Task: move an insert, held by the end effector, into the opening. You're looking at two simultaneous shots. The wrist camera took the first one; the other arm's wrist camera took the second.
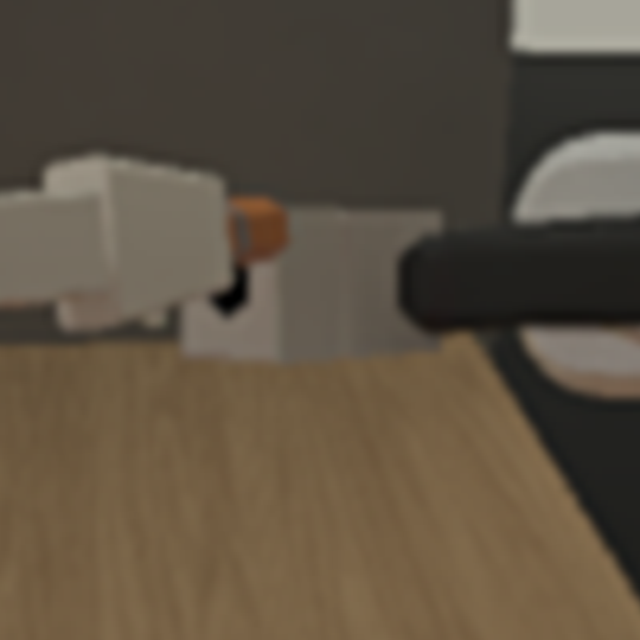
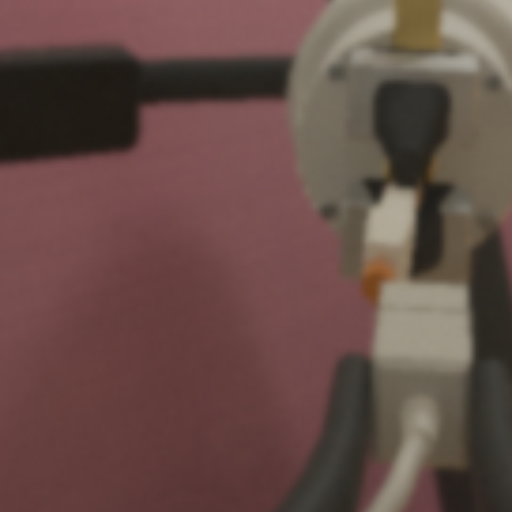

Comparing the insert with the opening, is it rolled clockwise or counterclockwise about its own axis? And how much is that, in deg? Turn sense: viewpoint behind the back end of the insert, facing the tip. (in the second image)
5 deg counterclockwise
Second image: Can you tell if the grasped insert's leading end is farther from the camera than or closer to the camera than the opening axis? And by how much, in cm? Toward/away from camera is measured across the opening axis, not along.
0.4 cm closer
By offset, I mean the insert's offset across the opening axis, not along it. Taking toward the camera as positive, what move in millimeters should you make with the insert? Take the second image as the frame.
-4 mm
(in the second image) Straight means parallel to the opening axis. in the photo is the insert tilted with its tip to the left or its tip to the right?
left
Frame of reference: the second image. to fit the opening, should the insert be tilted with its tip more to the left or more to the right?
right
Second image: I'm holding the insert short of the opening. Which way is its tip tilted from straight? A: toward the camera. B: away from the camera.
A
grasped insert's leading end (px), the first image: (270, 229)
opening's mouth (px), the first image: (227, 285)
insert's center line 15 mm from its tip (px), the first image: (133, 240)
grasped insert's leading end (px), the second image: (376, 287)
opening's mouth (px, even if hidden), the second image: (423, 328)
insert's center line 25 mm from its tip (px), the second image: (390, 238)
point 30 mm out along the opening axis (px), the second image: (425, 251)
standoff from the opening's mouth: 0.2 cm
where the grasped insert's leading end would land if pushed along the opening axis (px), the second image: (375, 293)
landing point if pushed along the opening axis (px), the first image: (287, 230)
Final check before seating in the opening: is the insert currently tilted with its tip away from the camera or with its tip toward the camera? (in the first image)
It is tilted with its tip 3° toward the camera.
